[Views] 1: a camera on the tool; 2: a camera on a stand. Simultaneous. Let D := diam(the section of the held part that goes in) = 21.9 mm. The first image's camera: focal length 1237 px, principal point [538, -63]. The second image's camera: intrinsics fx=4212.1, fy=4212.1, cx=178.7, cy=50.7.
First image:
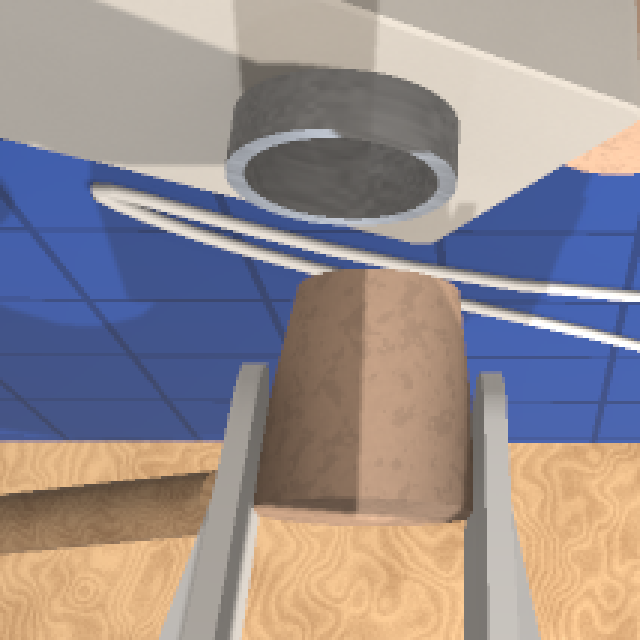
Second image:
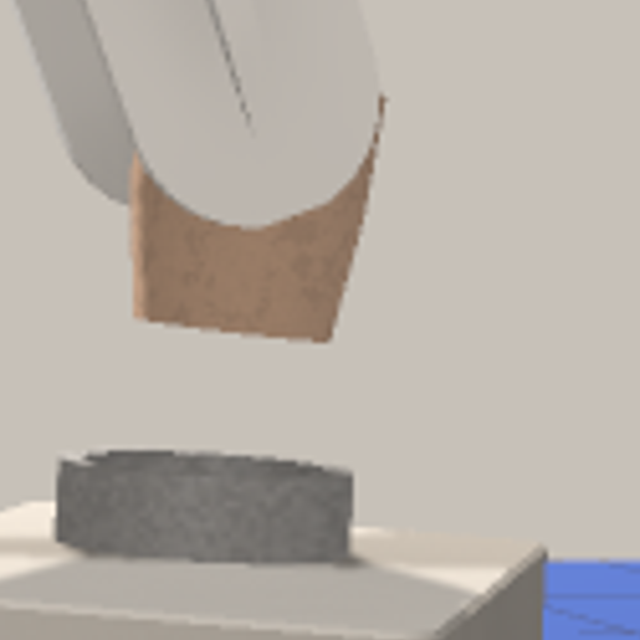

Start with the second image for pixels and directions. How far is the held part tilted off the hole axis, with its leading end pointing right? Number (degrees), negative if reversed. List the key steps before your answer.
Leading end at [231, 329]
10 mm back along its center line: [244, 222]
If it were straight, that would be at [238, 222]
The difference has a component of 6.8 px right
At about 10.77 px/mm, that's 6.8 / 10.77 = 0.6 mm
Its rear end leans asin(0.6 / 10) = 3° that way, so its leading end points left
=> -3

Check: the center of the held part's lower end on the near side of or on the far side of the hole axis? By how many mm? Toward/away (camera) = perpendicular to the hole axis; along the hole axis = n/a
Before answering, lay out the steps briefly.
The second image: leading end at [231, 329], hole at [206, 463]
The first image: leading end at [378, 292], hole at [341, 180]
Let g be the gap along the axis, d the offset away from the second image's camera, and s the offset to the right in the second image
s ≈ 1.6 mm
In the second image it looks 12.5 mm out along the axis: 1.0 g + 0.09 d = 12.5
In the first image it looks 5.5 mm across the axis (right is positive): 0.96 d - 0.26 s = 5.5
Solving: g = 11.9 mm, d = 6.2 mm
=> 6.2 mm to the far side
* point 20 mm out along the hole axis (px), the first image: [324, 351]
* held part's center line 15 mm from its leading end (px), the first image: [369, 430]
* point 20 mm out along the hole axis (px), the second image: [219, 245]
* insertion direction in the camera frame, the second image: [-0.06, 1.00, -0.01]
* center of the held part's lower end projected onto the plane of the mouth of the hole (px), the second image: [224, 459]
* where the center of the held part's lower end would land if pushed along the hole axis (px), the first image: [386, 194]

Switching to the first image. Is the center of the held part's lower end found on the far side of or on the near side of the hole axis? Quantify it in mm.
3.2 mm to the far side

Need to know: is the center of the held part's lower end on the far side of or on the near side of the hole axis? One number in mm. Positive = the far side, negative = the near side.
3.2

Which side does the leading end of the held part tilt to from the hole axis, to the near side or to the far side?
near side

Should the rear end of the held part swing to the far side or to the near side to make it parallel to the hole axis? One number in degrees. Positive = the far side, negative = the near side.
-4

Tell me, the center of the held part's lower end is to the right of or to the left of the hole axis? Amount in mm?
5.4 mm right

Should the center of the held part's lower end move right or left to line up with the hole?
left
